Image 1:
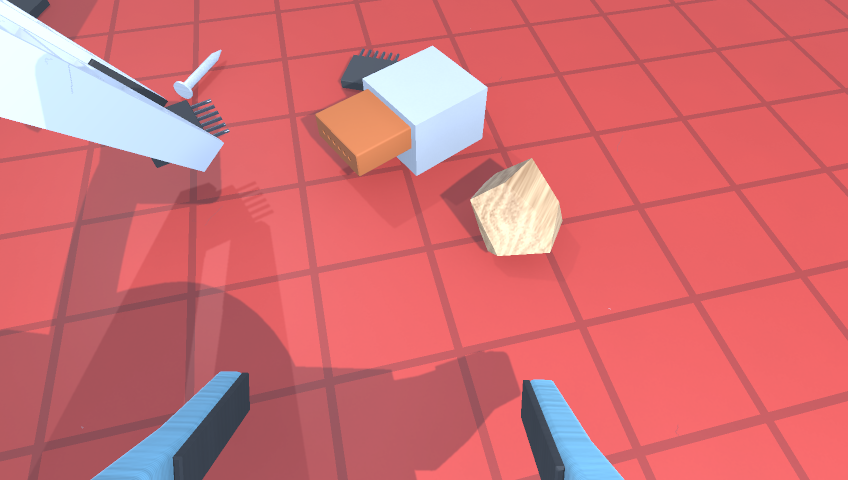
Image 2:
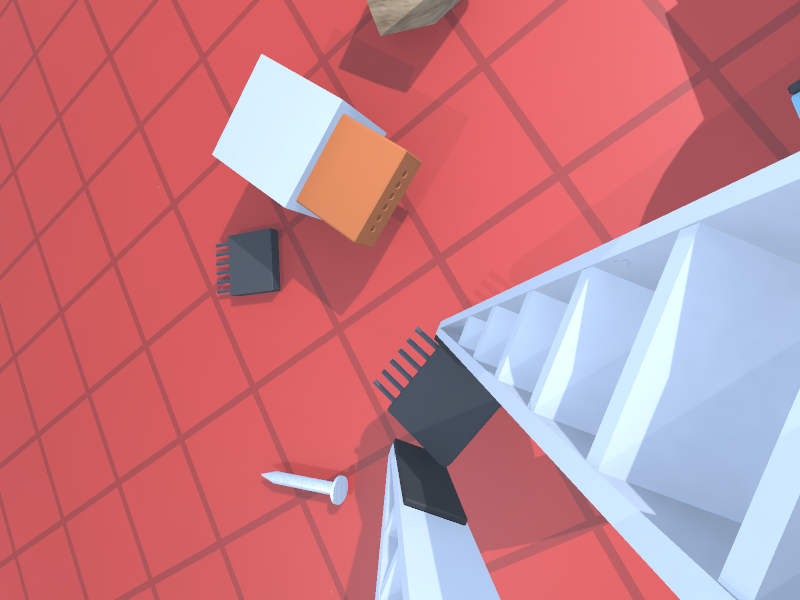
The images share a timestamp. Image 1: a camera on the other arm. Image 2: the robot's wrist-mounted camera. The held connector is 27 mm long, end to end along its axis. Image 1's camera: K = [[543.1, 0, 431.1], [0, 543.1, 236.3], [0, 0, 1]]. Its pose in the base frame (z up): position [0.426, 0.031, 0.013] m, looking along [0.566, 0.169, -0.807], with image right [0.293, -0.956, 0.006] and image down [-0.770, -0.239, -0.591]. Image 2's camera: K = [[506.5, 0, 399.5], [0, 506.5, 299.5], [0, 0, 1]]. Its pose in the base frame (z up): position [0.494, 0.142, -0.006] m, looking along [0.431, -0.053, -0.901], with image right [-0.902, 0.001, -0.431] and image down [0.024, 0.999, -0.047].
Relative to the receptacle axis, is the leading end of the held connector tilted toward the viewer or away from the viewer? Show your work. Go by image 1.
If it were straight, the held connector would be seen about 81° from end-on
It's seen about 85° from end-on
Its rear end leans 85 - 81 = 4° away from the viewer, so its leading end points toward the viewer
Final answer: toward
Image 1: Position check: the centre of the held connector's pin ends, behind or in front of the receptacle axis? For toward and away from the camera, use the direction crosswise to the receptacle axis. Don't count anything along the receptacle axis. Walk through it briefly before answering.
Image 1: leading end at [219, 115], receptacle at [336, 145]
Image 2: leading end at [395, 355], receptacle at [388, 201]
Let g be the gap along the axis, d the offset away from image 1's camera, and s the offset downward in image 1
s ≈ -27.6 mm
In image 1 it looks 32.5 mm out along the axis: 0.95 g + 0.31 d + 0.02 s = 32.5
In image 2 it looks 31.5 mm across the axis (down is positive): 0.7 d - 0.71 s = 31.5
Solving: g = 29.2 mm, d = 17.0 mm
Final answer: behind
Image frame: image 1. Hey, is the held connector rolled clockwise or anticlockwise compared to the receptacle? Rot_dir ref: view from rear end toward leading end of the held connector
clockwise
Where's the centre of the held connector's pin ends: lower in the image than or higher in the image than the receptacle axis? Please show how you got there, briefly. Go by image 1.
Leading end at [219, 115], receptacle at [336, 145]
Gap along the axis ≈ 29.4 mm
Pushed straight in, it lands at [290, 83]
Its miss has a component of 75.6 px toward the top of the picture
Scale that way ≈ 2.74 px/mm
Offset = 75.6 / 2.74 = 27.6 mm
Final answer: higher
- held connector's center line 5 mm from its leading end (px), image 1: [206, 120]
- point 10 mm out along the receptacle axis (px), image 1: [313, 157]
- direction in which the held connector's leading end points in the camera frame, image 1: [0.84, -0.44, 0.33]
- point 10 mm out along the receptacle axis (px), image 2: [415, 219]
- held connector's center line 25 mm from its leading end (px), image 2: [468, 425]
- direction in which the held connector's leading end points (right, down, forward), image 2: [-0.69, -0.62, 0.37]
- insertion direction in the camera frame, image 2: [-0.74, -0.55, 0.38]
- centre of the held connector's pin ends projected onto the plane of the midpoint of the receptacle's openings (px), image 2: [317, 292]
